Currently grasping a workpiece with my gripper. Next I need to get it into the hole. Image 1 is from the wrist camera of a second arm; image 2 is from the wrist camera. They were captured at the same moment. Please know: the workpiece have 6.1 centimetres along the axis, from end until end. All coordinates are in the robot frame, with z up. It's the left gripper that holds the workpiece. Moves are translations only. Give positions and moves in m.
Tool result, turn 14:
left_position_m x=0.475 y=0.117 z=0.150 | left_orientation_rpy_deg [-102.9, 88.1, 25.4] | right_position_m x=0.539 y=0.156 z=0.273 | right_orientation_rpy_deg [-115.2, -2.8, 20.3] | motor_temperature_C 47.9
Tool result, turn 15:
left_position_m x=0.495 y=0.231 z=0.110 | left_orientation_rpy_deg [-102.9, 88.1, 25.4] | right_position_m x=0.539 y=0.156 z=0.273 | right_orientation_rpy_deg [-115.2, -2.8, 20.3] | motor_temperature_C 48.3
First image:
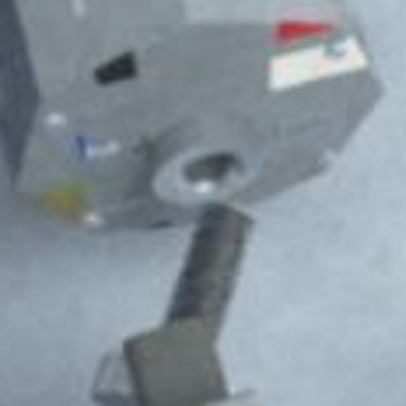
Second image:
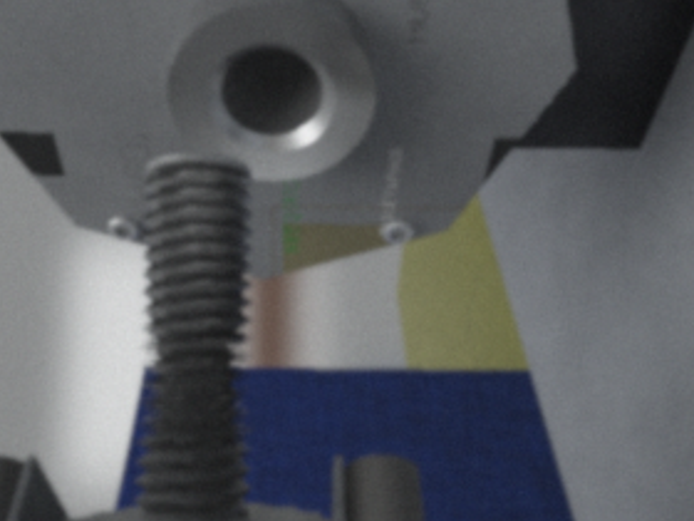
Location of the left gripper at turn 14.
x=0.475 y=0.117 z=0.150
